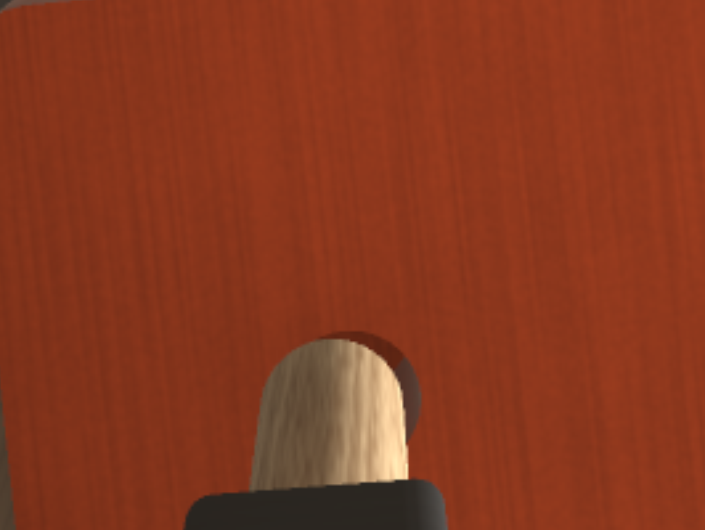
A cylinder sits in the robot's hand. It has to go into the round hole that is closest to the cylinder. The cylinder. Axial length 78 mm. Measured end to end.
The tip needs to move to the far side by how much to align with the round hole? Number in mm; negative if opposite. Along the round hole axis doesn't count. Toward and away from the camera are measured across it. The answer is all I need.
1
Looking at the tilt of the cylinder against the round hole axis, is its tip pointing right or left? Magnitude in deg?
0.0 degrees
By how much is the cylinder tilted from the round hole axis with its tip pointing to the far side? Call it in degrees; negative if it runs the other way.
0.0
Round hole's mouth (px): [350, 401]
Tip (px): [331, 409]
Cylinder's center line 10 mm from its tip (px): [330, 455]
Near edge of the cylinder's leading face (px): [332, 339]
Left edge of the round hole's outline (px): [278, 400]
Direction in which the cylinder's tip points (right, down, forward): [-0.03, -0.02, 1.00]
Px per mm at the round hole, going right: 12.5
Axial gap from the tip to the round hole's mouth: 6 mm
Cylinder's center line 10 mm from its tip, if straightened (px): [330, 455]
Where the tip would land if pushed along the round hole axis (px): [332, 386]
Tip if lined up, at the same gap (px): [349, 424]
